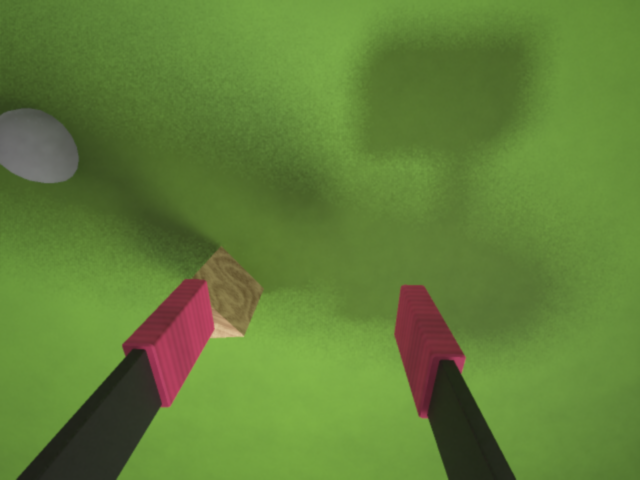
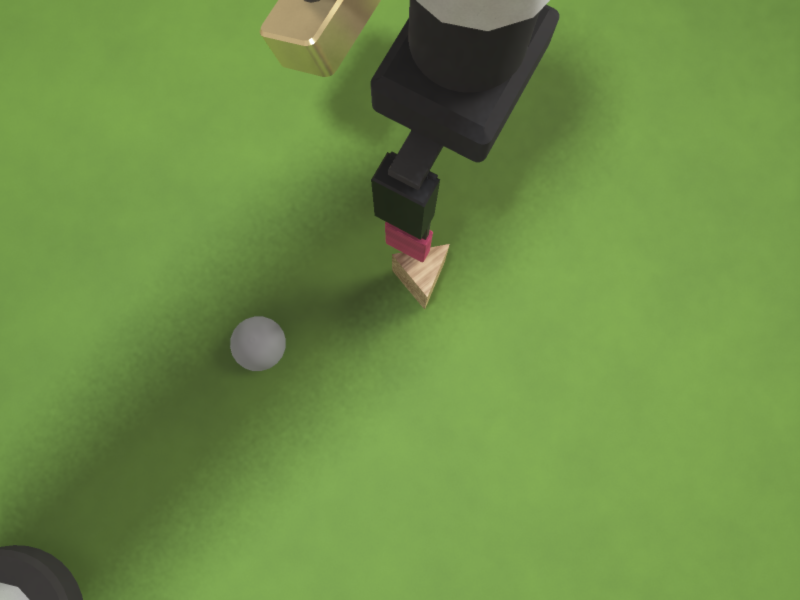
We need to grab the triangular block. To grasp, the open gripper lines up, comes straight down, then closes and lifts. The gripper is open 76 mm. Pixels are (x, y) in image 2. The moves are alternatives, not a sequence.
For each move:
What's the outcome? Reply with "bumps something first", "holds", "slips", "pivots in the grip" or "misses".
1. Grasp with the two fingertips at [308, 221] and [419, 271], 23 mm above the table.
bumps something first
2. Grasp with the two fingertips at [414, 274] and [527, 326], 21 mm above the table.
bumps something first
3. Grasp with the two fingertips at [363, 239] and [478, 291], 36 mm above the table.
holds
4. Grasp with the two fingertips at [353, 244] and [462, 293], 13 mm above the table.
holds
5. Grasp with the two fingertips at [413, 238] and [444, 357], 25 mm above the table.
holds
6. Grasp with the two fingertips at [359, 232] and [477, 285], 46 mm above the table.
misses
